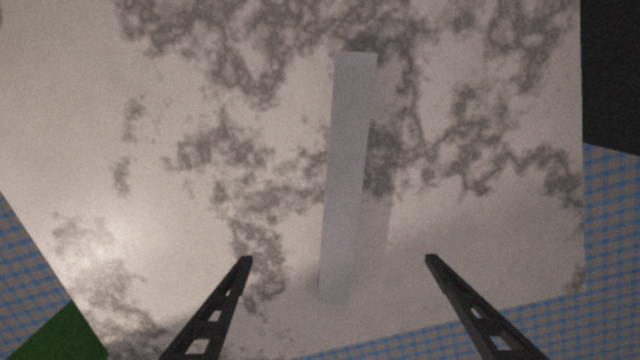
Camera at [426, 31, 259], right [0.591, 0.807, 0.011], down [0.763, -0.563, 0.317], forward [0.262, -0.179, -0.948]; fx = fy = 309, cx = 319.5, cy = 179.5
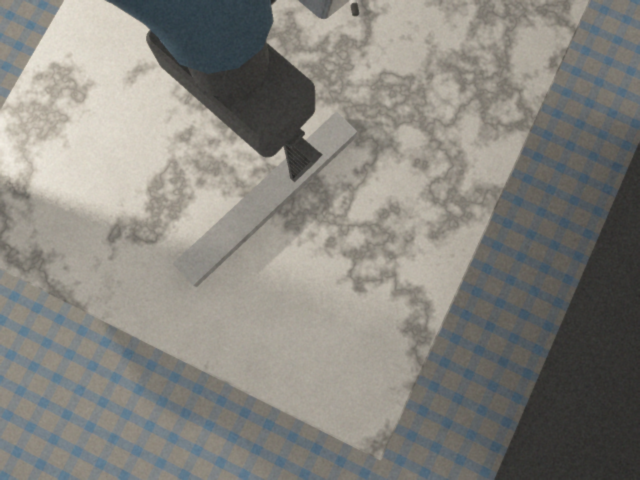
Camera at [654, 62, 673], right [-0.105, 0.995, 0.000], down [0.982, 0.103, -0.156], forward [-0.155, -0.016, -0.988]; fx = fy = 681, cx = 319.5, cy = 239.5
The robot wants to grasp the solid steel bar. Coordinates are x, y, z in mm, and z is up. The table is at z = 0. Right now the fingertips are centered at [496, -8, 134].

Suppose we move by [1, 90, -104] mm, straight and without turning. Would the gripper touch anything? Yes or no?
No
